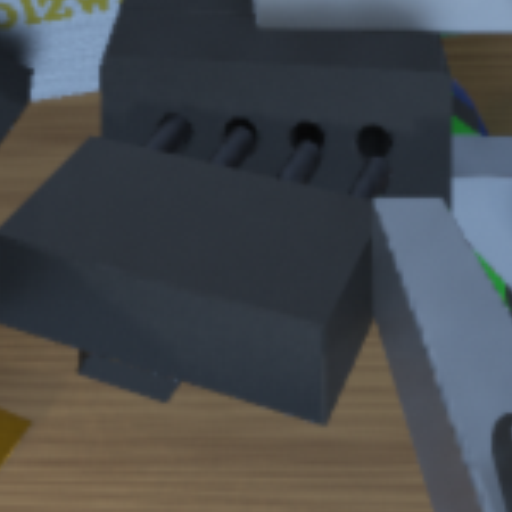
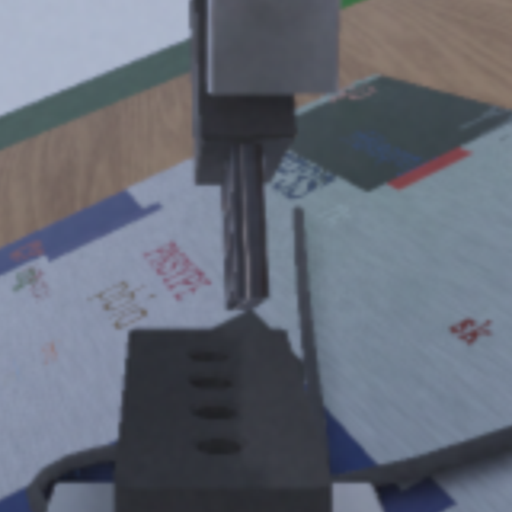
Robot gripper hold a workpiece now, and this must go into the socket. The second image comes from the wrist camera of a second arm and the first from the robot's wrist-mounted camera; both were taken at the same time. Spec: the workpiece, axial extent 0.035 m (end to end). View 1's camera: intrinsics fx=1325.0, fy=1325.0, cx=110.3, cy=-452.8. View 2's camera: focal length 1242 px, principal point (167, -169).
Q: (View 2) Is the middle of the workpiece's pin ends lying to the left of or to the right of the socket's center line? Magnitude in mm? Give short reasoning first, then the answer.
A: Leading end at (245, 305), socket at (214, 394)
Gap along the axis ≈ 8.7 mm
Pushed straight in, it lands at (246, 395)
Its miss has a component of 32.3 px to the right
Scale that way ≈ 10.05 px/mm
Offset = 32.3 / 10.05 = 3.2 mm
Final answer: 3.2 mm right
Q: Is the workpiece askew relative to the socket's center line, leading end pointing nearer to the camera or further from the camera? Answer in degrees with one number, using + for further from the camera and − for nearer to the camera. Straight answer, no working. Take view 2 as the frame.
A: -18
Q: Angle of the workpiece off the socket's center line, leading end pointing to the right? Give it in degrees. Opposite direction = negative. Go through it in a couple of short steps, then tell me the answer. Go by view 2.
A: Leading end at (245, 305)
20 mm back along its center line: (237, 104)
If it were straight, that would be at (244, 102)
The difference has a component of 7.1 px to the left
At about 9.63 px/mm, that's 7.1 / 9.63 = 0.7 mm
Its back end leans asin(0.7 / 20) = 2° that way, so its leading end points to the right
Final answer: 2
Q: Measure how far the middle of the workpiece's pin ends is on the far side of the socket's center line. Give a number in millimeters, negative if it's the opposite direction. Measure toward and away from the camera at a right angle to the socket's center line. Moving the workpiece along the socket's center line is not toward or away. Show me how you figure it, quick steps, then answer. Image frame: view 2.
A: View 2: leading end at (245, 305), socket at (214, 394)
View 1: leading end at (275, 147), socket at (273, 138)
Let g be the gap along the axis, d the offset away from view 2's camera, and s the offset to the right in view 2
s ≈ 3.2 mm
In view 2 it looks 8.1 mm out along the axis: 0.94 g + 0.33 d = 8.1
In view 1 it looks 0.2 mm across the axis (right is positive): -1.0 d + 0.01 s = 0.2
Solving: g = 8.7 mm, d = -0.2 mm
Final answer: -0.2
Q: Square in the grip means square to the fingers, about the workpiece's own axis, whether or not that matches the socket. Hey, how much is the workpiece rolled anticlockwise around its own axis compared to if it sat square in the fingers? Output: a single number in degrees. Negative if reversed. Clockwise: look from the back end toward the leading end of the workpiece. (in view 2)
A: 0
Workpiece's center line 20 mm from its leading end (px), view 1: (209, 239)
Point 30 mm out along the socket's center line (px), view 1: (268, 283)
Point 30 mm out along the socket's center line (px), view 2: (213, 89)
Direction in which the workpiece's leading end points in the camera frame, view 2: [0.02, 0.92, -0.39]
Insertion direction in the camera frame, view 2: [0.00, 1.00, -0.09]
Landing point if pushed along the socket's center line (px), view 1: (276, 112)
